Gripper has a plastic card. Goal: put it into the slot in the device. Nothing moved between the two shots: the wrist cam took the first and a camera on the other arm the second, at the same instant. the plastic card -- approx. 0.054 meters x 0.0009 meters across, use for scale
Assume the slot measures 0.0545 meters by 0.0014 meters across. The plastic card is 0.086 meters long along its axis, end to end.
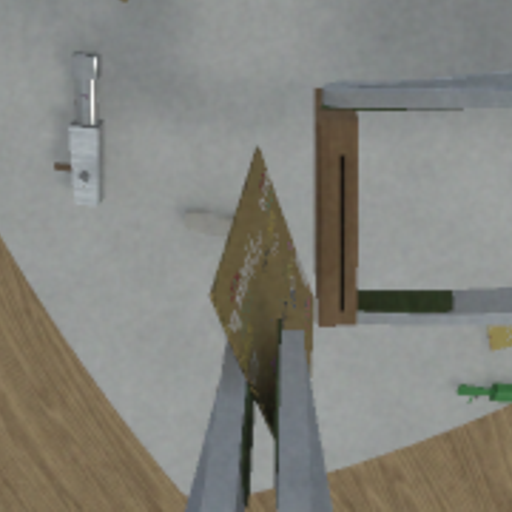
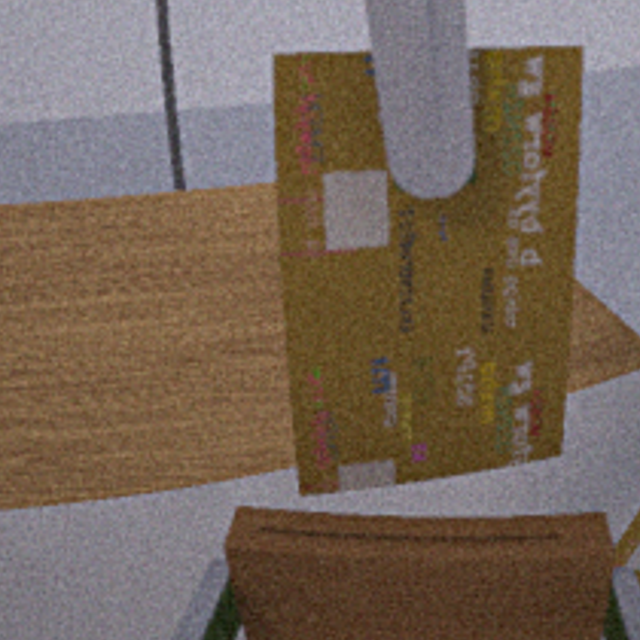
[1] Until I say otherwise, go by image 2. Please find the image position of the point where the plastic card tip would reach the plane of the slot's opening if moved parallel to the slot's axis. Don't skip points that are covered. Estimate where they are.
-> (435, 481)

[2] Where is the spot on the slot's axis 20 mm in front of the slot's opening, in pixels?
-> (404, 456)

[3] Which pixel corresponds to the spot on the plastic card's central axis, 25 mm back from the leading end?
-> (434, 375)

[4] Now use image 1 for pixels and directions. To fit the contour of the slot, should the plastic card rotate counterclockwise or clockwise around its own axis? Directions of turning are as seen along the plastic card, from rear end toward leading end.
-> Clockwise

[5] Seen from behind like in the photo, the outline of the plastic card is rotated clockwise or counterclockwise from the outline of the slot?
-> counterclockwise

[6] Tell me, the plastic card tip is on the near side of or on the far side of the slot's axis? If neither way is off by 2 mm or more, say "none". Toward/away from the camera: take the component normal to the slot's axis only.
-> Near side

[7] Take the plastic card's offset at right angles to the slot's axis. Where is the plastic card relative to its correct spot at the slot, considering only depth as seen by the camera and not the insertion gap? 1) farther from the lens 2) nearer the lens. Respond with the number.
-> 2

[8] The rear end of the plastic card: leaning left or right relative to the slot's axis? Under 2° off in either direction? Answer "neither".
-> Left

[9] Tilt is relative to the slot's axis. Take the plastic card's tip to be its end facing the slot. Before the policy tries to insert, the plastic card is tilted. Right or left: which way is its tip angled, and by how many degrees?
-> Right, 3 degrees

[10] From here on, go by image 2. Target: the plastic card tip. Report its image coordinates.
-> (435, 478)

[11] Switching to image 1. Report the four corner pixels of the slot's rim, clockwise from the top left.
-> (339, 158), (344, 157), (344, 309), (339, 309)

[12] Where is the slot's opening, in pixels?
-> (342, 237)

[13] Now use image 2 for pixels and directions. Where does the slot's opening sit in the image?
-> (407, 536)

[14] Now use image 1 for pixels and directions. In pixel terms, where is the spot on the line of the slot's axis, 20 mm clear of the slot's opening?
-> (346, 269)

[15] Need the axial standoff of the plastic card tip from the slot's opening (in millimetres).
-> 1 mm

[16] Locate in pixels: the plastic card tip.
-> (286, 226)

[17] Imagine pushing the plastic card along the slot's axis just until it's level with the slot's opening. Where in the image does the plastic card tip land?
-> (286, 225)

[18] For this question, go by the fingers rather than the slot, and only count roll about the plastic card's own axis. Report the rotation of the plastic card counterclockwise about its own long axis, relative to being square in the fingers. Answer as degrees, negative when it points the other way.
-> 17

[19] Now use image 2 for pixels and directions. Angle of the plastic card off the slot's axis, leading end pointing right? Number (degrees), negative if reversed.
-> -1
